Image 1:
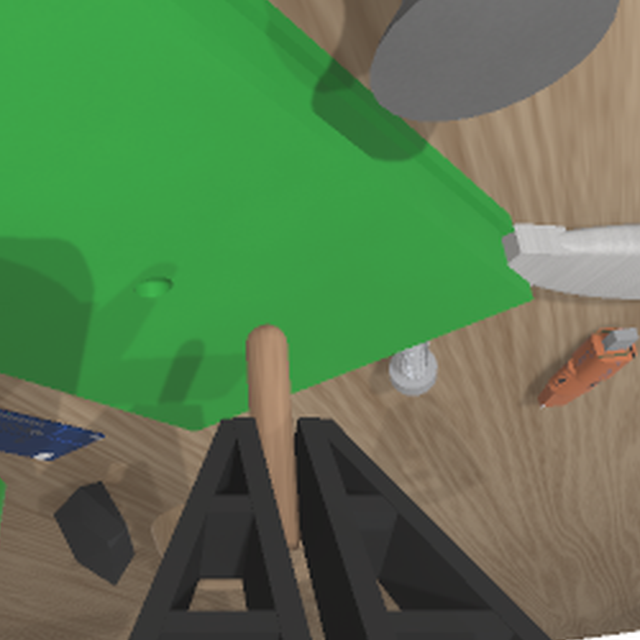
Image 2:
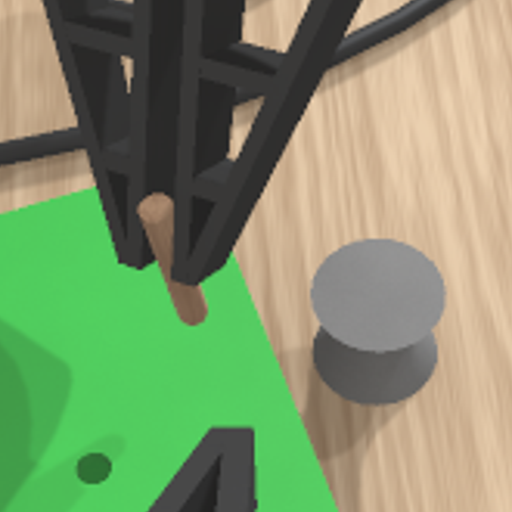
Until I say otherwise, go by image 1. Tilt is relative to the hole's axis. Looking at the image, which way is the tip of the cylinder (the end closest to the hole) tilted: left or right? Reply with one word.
right
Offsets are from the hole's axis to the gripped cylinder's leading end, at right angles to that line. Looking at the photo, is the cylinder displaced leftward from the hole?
No
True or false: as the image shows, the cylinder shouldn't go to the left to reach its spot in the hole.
False
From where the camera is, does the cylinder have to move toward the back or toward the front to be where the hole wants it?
back
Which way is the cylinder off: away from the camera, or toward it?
toward
